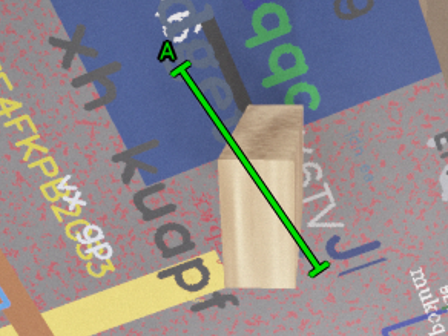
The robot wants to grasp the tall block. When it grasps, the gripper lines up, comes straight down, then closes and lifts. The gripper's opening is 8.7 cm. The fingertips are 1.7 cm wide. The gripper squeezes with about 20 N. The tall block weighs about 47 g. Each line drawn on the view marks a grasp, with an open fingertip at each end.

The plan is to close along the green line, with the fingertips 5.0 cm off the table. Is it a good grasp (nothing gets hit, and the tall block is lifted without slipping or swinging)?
Yes
